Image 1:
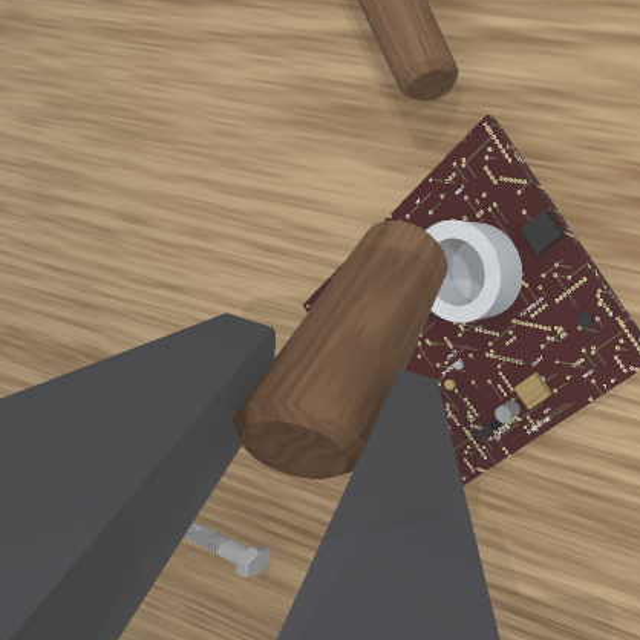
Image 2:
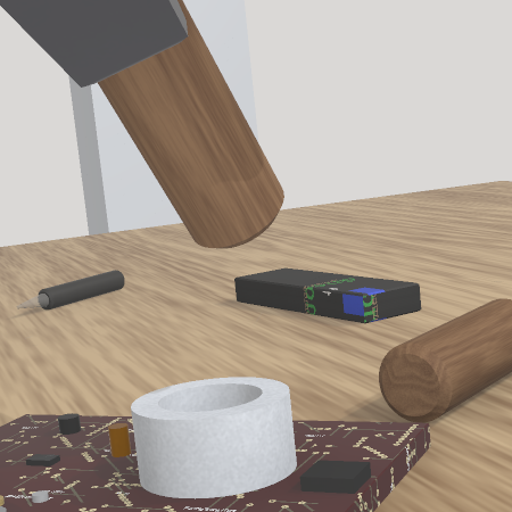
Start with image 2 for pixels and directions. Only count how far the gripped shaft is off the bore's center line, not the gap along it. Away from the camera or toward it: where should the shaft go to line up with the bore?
Away from it
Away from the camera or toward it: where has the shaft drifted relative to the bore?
Toward it
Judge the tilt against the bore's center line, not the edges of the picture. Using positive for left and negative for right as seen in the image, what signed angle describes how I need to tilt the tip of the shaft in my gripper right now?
20.8°
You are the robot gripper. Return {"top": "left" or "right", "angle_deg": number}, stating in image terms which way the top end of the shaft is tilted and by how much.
{"top": "left", "angle_deg": 20.8}
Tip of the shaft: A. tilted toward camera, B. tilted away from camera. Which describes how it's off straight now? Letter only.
B
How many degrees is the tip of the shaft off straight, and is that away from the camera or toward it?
27.8°, away from the camera
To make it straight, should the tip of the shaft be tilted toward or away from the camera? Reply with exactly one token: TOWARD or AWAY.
TOWARD
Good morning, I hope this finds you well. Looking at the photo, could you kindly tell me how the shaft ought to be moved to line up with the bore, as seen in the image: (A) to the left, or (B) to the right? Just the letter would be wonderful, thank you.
A
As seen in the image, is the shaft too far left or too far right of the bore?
Too far right
